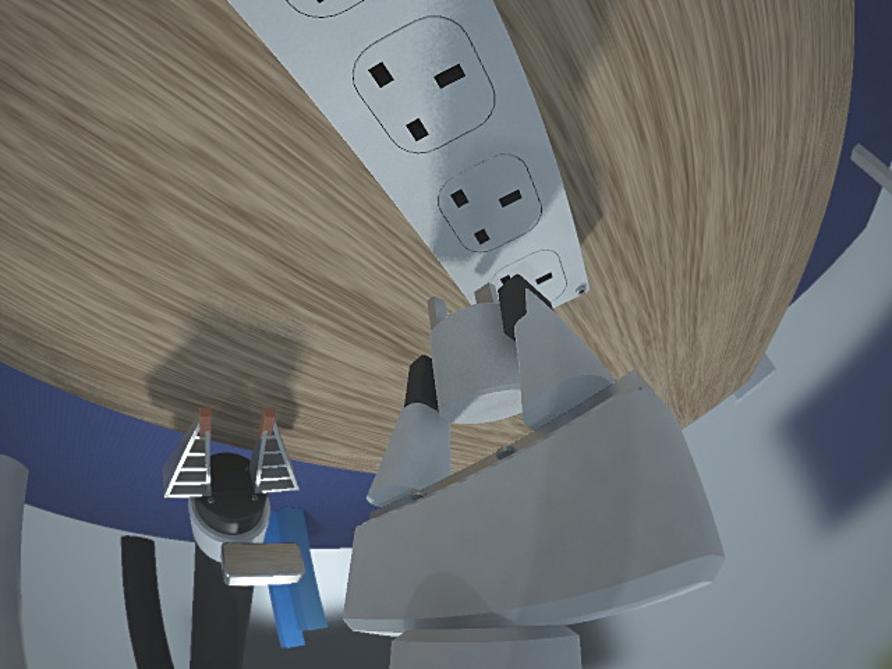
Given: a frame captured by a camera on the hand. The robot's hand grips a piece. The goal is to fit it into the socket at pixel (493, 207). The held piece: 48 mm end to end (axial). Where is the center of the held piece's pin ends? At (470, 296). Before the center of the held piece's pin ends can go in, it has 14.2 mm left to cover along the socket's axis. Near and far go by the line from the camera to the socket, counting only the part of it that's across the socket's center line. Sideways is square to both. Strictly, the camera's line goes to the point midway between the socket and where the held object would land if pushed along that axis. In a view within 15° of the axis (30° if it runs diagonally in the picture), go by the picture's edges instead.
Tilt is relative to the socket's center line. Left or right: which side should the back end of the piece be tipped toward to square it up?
Right
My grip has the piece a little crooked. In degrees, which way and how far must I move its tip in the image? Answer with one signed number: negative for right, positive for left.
8°
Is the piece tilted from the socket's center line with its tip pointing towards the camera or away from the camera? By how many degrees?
Towards, 5 deg
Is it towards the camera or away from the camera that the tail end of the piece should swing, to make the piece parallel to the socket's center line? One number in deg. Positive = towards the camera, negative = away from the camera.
5
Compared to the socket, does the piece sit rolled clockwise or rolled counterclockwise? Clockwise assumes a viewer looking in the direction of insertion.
Counterclockwise
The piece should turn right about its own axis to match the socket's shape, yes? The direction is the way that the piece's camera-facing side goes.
Yes
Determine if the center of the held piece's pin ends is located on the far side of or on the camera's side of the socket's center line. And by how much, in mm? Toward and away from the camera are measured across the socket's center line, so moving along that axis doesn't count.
Far side, 27 mm
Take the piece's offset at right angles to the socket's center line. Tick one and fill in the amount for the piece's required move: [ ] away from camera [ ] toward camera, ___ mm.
Toward camera, 27 mm
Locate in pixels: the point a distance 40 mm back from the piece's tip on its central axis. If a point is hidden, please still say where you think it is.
(489, 387)
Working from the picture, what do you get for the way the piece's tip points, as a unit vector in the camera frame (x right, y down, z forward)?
[-0.13, -0.87, 0.48]
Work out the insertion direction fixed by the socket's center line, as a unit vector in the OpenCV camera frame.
[-0.23, -0.78, 0.58]
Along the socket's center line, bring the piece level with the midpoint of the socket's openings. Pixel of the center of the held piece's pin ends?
(462, 273)
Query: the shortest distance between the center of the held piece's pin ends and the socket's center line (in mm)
35 mm
